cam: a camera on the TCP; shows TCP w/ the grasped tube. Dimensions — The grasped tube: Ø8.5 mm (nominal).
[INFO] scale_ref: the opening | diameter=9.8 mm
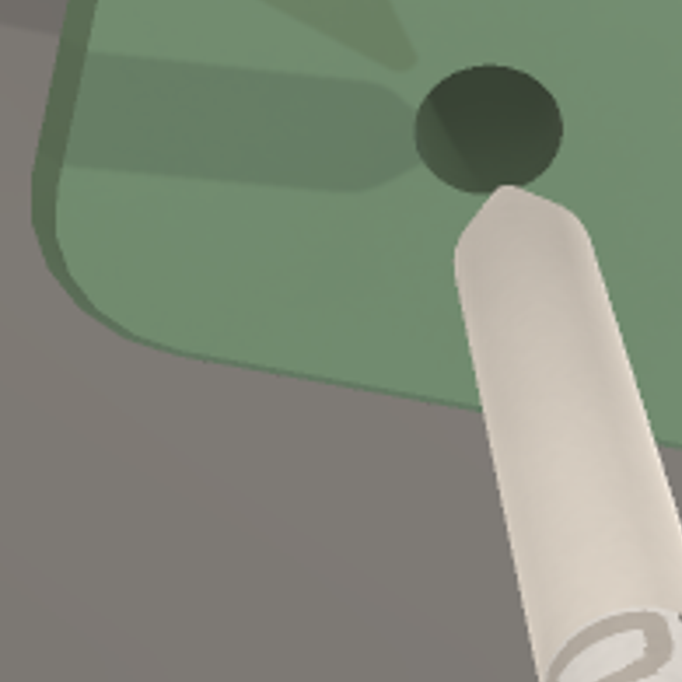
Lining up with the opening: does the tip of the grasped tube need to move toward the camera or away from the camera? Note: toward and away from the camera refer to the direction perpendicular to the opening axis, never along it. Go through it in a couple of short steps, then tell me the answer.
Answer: Tip at (507, 200), opening at (488, 130)
Gap along the axis ≈ 6.7 mm
Pushed straight in, it lands at (501, 144)
Its miss has a component of 15.4 px away from the camera
Scale that way ≈ 13.12 px/mm
Offset = 15.4 / 13.12 = 1.2 mm
So: toward
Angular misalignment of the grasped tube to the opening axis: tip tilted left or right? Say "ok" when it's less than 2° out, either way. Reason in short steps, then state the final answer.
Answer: Tip at (507, 200)
30 mm back along its center line: (579, 476)
If it were straight, that would be at (539, 515)
The difference has a component of 43.4 px right
At about 19.19 px/mm, that's 43.4 / 19.19 = 2.3 mm
Its back end leans asin(2.3 / 30) = 4° that way, so its tip points left
So: left
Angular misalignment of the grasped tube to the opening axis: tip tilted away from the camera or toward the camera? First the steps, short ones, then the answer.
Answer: If it were straight, the grasped tube would be seen about 33° from end-on
It's seen about 29° from end-on
Its back end leans 33 - 29 = 4° toward the camera, so its tip points away from the camera
So: away
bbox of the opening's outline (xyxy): [414, 65, 562, 194]
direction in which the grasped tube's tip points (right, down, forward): [-0.08, -0.28, 0.96]
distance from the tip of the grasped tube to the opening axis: 1.4 mm
